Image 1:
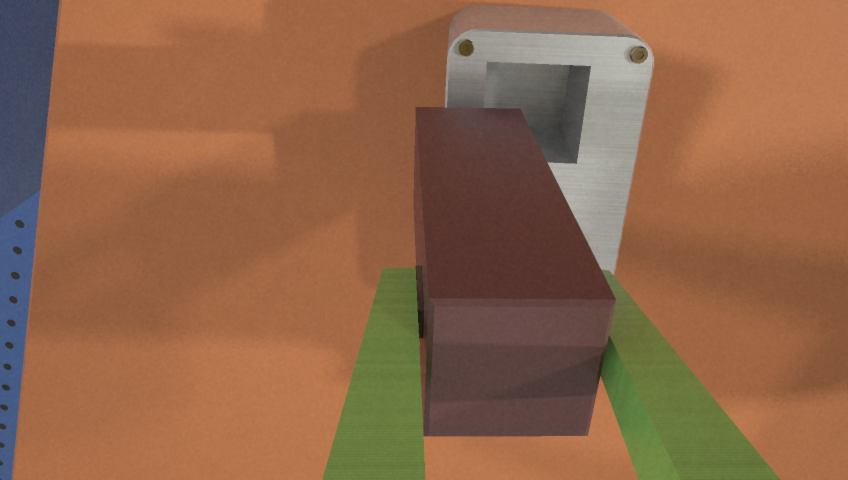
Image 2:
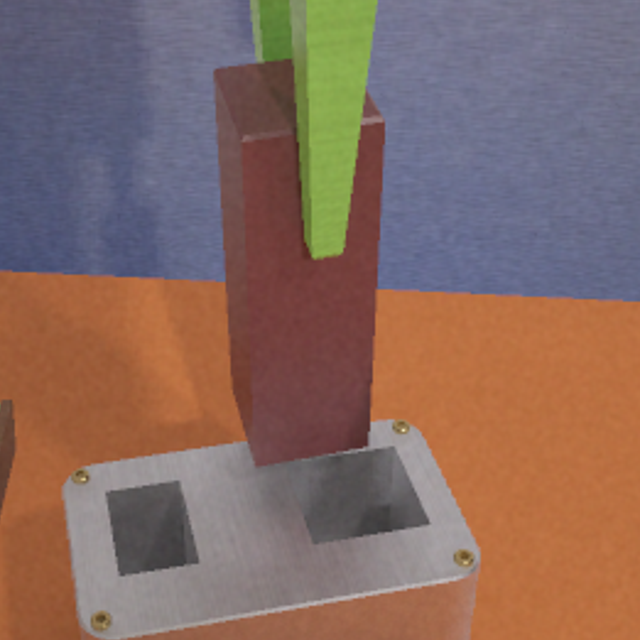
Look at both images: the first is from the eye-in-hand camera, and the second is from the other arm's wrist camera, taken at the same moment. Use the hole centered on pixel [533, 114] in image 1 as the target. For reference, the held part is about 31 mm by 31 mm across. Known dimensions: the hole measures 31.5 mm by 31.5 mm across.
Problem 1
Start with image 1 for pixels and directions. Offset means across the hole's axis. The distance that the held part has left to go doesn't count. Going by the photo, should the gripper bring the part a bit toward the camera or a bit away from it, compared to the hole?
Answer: A bit toward the camera, 5.5 mm.

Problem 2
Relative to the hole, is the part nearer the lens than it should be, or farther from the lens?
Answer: Farther

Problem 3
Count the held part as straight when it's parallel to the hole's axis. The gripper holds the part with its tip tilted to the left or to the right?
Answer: The tip is tilted to the left.

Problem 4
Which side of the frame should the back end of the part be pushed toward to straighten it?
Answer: Left

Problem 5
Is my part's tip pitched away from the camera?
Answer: No.

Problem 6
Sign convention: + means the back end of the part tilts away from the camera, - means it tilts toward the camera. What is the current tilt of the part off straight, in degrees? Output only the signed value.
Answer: +3

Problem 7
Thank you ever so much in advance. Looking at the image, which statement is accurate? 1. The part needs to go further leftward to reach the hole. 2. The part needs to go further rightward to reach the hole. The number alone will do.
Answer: 2

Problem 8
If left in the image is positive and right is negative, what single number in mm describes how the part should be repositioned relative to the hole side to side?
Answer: -22.9 mm
